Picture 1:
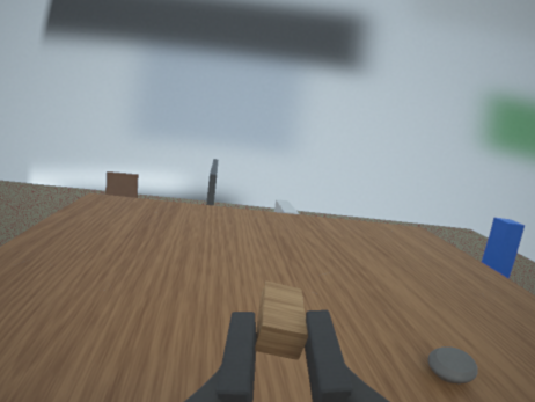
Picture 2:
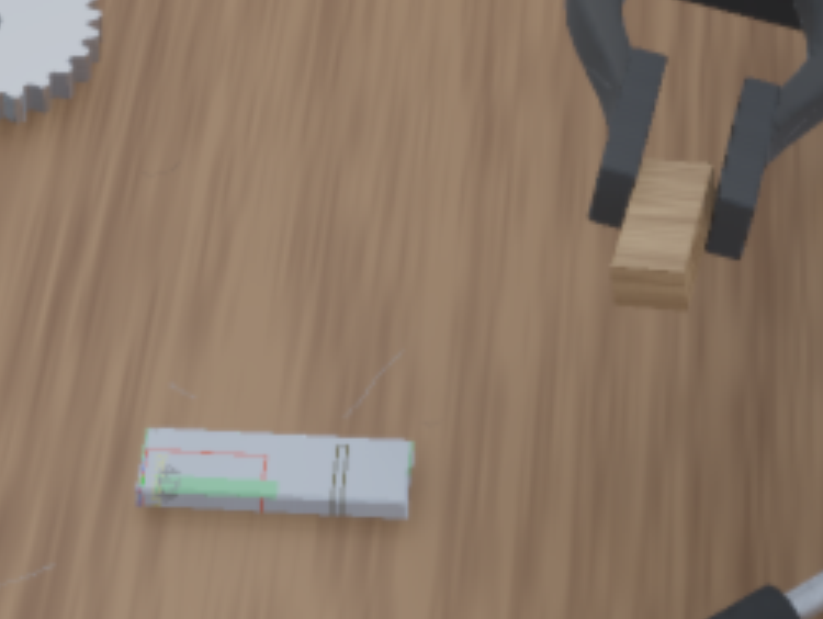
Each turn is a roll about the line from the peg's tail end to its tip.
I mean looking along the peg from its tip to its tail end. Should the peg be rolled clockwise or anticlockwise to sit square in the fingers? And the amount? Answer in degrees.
15 degrees clockwise
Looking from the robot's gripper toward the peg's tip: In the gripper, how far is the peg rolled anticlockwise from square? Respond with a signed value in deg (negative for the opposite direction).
-15
